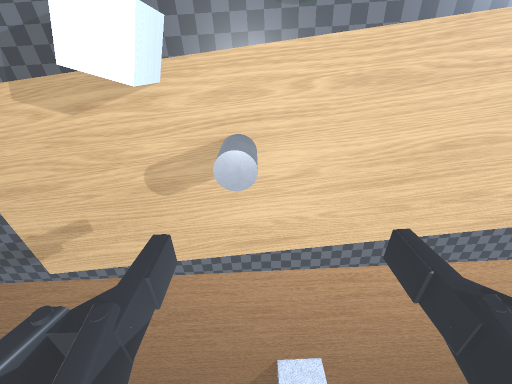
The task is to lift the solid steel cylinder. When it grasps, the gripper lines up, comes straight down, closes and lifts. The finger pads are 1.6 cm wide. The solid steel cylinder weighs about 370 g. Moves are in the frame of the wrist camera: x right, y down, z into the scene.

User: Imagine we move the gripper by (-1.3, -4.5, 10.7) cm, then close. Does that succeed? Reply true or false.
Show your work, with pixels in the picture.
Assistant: Open fingertips: (203, 168) and (303, 166)
Their height above the table: 2.6 cm
Way in: clear.
The fingers overlap it by 2.2 cm from their tips.
Width at the pads: 3.5 cm
Once gripped, the pads press on it head-on.
Weight: about 370 g
Center of mass: (237, 160), 0.6 cm horizontally from the middle of where it's gripped
The pads can hold that.
Answer: true
